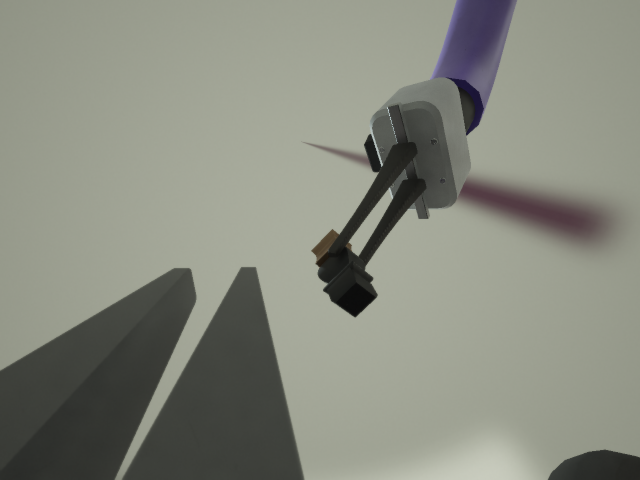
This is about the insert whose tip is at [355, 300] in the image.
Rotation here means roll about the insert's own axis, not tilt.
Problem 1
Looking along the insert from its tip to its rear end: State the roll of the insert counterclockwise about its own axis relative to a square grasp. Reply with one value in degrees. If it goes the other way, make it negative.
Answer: 24
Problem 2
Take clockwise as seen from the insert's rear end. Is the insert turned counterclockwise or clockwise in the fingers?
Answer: clockwise
